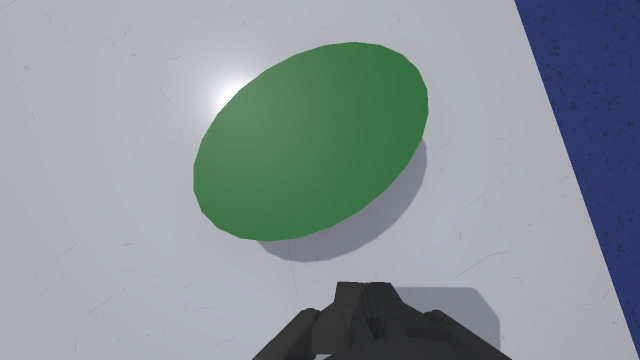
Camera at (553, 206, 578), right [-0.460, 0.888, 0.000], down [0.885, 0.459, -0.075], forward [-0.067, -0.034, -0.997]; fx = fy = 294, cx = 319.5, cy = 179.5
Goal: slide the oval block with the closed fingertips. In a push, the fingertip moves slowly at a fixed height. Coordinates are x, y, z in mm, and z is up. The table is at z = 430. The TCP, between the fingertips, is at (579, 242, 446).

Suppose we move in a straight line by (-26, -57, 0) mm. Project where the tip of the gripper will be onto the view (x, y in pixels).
(277, 182)

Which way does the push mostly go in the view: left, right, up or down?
up

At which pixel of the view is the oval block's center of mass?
(313, 149)

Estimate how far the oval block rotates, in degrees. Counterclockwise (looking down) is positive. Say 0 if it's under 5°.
-31
